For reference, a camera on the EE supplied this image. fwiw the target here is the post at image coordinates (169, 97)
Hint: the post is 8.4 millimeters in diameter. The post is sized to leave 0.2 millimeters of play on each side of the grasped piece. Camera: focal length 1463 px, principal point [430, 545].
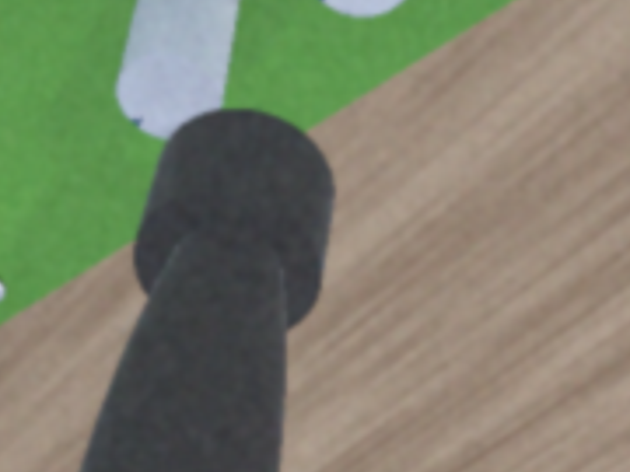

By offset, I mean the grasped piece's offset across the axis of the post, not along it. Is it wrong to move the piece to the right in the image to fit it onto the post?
Yes

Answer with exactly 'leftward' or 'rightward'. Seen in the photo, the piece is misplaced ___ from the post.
rightward

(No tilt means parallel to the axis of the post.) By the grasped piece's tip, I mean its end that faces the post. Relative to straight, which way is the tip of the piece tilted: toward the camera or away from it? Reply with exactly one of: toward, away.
away

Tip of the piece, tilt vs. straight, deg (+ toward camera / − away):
-4.0°

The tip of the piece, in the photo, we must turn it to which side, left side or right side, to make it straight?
left
